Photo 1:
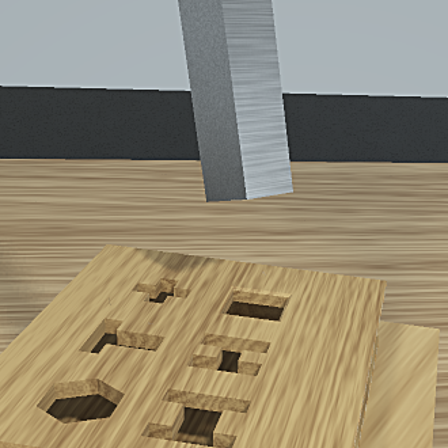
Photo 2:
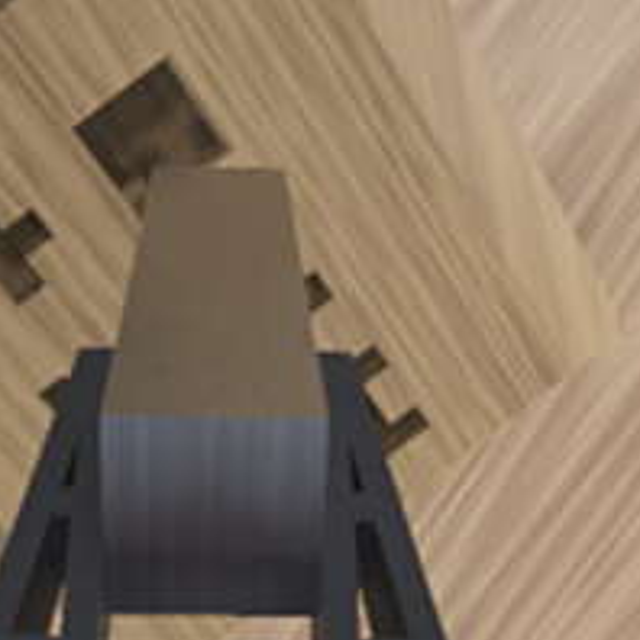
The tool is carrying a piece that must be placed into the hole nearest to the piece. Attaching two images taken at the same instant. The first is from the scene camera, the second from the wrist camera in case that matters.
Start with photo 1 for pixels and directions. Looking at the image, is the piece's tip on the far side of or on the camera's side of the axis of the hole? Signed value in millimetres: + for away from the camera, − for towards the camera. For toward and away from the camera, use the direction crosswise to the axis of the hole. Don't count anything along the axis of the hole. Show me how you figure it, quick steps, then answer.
Photo 1: tip at [249, 196], hole at [255, 303]
Photo 2: tip at [218, 230], hole at [152, 139]
Let g be the gap along the axis, d the offset away from photo 1's camera, and s the offset to the right in photo 1
s ≈ -3.0 mm
In photo 1 it looks 32.1 mm out along the axis: 0.9 g + 0.44 d = 32.1
In photo 2 it looks 16.0 mm out along the axis: 0.37 g - 0.93 d - 0.02 s = 16.0
Solving: g = 36.9 mm, d = -2.5 mm
Final answer: -2.5
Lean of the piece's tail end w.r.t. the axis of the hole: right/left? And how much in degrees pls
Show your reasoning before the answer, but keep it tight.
Tip at [249, 196]
50 mm back along its center line: [227, 19]
If it were straight, that would be at [256, 19]
The difference has a component of 30.0 px left
At about 3.57 px/mm, that's 30.0 / 3.57 = 8.4 mm
Its tail end leans asin(8.4 / 50) = 10° that way, so its tip points right
Final answer: 10° left
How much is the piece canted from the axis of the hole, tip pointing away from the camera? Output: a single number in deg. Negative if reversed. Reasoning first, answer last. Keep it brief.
If it were straight, the piece would be seen about 71° from end-on
It's seen about 87° from end-on
Its tail end leans 87 - 71 = 16° away from the camera, so its tip points towards the camera
Final answer: -16
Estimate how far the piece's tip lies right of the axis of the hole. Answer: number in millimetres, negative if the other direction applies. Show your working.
Tip at [249, 196], hole at [255, 303]
Gap along the axis ≈ 36.9 mm
Pushed straight in, it lands at [245, 305]
Its miss has a component of 9.2 px left
Scale that way ≈ 3.03 px/mm
Offset = 9.2 / 3.03 = 3.0 mm
Final answer: -3.0
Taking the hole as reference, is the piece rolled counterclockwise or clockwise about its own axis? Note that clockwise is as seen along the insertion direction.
Clockwise
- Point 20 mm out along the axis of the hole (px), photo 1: [257, 246]
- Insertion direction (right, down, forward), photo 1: [-0.07, 0.84, 0.54]
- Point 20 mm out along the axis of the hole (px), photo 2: [187, 172]
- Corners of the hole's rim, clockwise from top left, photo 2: [72, 129], [166, 57], [228, 148], [138, 217]
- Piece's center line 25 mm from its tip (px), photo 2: [217, 279]
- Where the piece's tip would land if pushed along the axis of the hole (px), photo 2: [149, 161]
